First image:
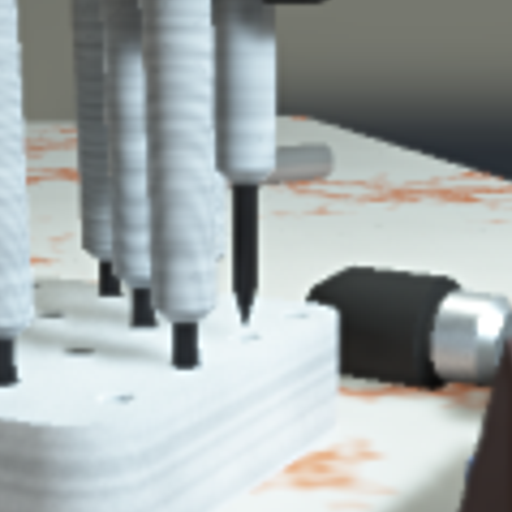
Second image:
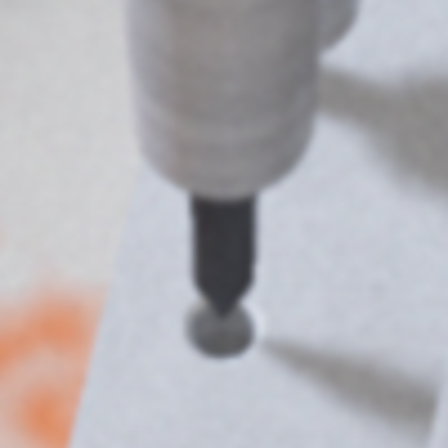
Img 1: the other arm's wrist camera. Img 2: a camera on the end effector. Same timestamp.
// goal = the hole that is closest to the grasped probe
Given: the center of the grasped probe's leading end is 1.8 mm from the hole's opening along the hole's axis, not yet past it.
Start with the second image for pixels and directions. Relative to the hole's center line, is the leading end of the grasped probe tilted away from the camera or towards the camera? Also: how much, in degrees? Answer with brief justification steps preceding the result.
If it were straight, the grasped probe would be seen about 27° from end-on
It's seen about 24° from end-on
Its back end leans 27 - 24 = 3° towards the camera, so its leading end points away from the camera
Answer: Away, 3°
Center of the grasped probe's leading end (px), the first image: [245, 326]
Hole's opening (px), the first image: [245, 337]
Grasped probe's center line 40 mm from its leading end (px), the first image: [244, 70]
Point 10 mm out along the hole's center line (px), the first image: [244, 275]
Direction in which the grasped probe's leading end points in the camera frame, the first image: [-0.01, 0.98, 0.22]
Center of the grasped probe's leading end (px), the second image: [223, 315]
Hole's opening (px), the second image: [223, 326]
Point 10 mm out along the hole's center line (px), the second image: [223, 251]
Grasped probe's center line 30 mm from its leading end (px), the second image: [223, 66]
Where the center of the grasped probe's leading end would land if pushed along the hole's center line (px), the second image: [223, 327]
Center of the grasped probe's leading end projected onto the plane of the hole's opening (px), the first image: [245, 337]
